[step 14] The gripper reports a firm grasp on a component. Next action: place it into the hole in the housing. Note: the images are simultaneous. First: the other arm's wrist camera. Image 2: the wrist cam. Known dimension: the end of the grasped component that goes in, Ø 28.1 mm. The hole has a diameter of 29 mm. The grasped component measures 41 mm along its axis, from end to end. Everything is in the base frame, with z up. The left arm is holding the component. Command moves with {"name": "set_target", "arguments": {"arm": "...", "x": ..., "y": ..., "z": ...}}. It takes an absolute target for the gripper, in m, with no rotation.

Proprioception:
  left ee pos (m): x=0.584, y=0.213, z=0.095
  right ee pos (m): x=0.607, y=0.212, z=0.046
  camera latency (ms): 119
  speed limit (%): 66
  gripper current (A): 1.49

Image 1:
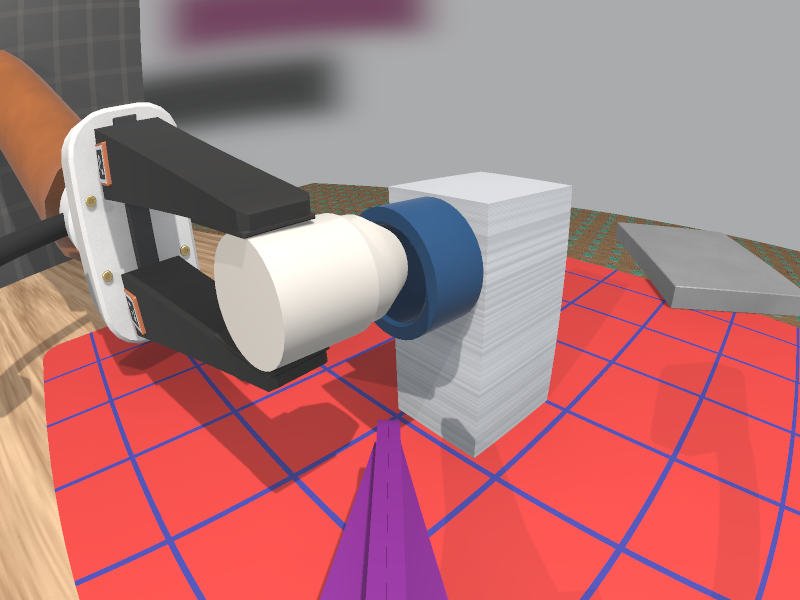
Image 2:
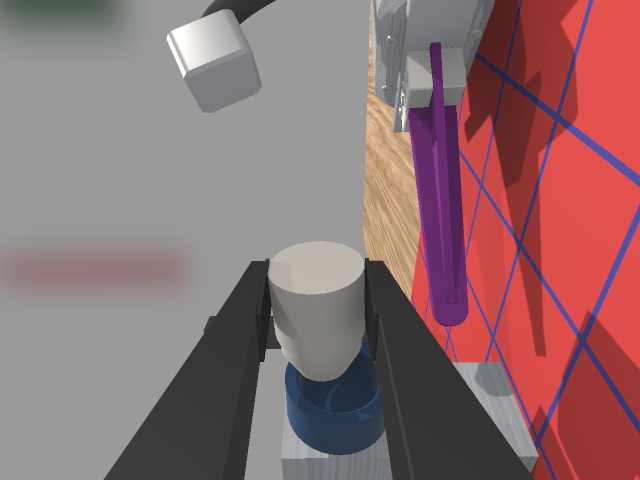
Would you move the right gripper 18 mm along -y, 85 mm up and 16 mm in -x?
{"name": "set_target", "arguments": {"arm": "right", "x": 0.591, "y": 0.194, "z": 0.131}}
